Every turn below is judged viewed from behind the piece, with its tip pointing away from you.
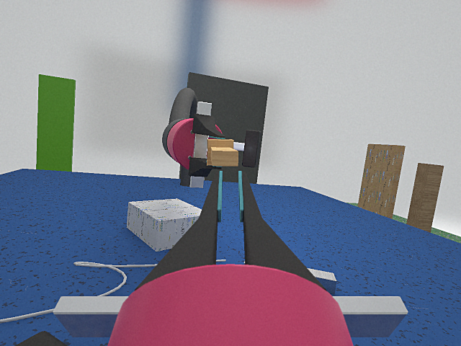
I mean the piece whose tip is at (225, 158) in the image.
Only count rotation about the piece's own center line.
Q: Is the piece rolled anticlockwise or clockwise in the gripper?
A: clockwise
